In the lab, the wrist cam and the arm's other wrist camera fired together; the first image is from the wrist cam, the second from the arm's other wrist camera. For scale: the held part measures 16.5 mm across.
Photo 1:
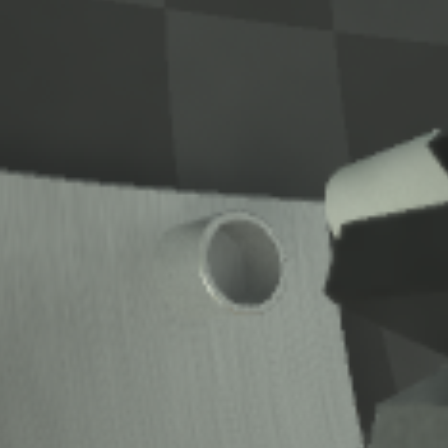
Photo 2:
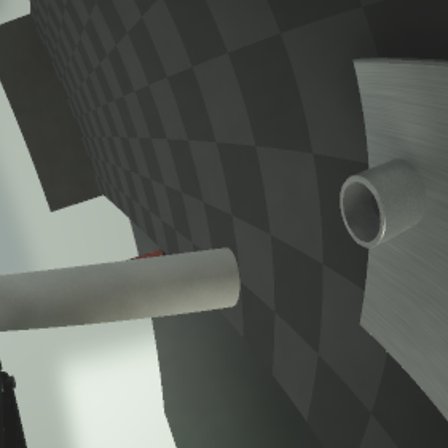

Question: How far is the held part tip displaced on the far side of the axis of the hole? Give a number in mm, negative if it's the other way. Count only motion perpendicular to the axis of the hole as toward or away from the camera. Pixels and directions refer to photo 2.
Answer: 5.8

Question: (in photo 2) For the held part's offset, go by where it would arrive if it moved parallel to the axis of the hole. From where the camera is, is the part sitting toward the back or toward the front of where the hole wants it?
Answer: back

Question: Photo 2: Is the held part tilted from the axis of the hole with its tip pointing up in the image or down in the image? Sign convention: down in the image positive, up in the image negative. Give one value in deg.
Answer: 10

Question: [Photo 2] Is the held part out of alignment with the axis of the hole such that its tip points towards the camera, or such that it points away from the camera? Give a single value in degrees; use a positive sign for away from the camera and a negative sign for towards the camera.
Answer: -1
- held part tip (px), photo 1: (361, 214)
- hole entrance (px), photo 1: (244, 262)
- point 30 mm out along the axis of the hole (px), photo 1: (317, 248)
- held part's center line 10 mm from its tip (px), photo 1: (402, 199)
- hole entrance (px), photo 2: (361, 212)
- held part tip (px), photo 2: (229, 277)
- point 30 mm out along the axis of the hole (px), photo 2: (297, 239)
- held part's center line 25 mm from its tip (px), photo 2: (147, 287)
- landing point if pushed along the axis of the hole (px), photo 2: (354, 225)
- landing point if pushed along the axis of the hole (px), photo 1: (220, 246)

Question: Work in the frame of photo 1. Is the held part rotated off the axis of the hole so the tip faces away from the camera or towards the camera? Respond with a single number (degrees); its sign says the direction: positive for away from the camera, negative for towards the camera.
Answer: -9

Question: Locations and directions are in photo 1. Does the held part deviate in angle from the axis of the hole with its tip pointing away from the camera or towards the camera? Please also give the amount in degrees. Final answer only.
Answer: 9 degrees towards
